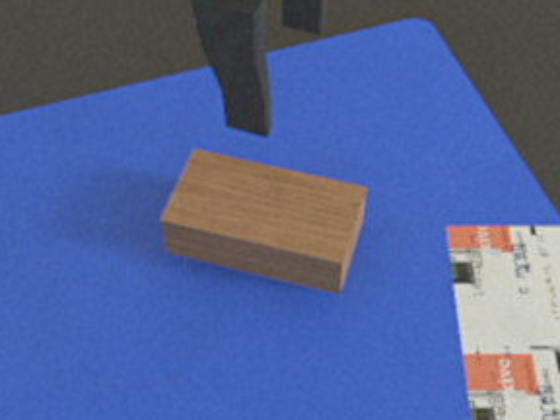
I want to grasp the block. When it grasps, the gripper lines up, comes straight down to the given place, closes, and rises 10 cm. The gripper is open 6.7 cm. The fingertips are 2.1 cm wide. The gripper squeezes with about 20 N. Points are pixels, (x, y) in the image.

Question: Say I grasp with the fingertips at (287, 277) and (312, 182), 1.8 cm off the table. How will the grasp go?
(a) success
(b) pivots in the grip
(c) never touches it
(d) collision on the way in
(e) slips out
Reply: a
